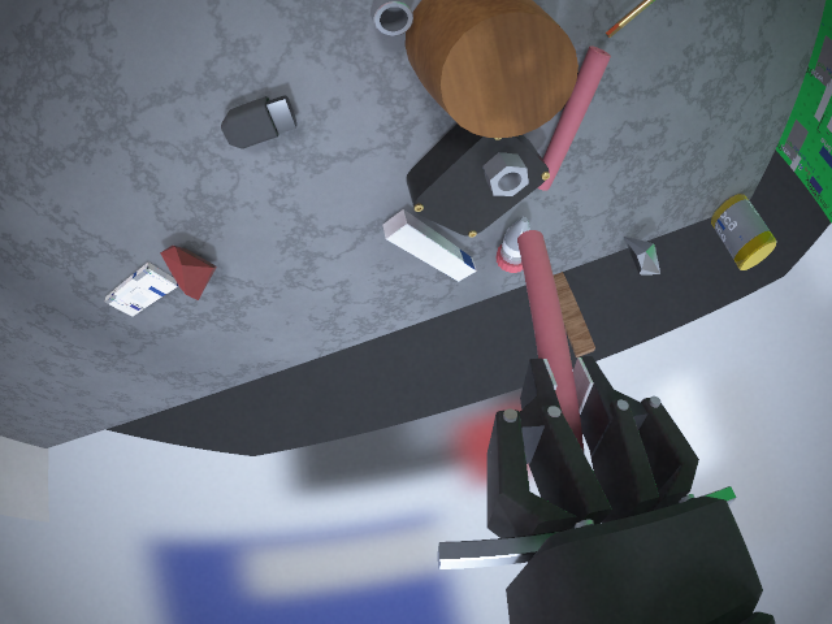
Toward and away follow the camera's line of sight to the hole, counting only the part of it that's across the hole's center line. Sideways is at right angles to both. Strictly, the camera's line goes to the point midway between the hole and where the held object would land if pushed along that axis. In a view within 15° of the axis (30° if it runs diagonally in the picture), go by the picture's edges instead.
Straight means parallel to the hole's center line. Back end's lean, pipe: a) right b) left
b

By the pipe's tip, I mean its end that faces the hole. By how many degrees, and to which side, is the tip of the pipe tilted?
9° to the right

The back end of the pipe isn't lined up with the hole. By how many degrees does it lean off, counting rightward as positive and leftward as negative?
-9°

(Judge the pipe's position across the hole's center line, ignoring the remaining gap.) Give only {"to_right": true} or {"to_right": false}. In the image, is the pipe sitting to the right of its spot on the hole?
{"to_right": false}

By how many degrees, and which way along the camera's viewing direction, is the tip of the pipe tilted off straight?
7° away from the camera

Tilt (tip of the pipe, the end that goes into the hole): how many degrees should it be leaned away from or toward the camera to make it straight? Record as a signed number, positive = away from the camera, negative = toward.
-7°

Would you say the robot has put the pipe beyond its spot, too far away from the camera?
No
